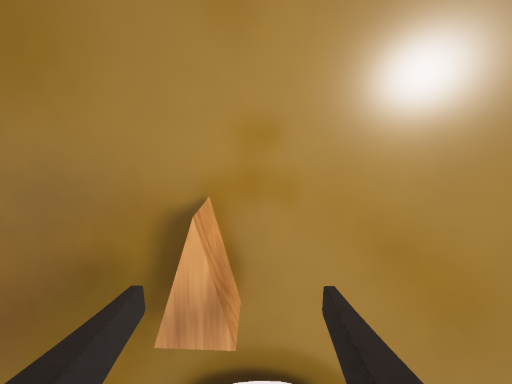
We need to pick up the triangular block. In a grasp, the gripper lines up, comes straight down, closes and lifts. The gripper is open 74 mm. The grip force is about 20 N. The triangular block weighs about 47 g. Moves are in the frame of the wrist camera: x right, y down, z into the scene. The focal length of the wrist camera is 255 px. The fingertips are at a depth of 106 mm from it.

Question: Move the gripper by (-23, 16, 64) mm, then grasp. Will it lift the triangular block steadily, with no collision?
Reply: Yes.

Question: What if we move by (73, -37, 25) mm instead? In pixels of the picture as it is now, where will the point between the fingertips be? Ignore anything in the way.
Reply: (380, 205)

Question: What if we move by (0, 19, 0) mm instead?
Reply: (233, 344)

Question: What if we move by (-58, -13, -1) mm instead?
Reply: (90, 268)
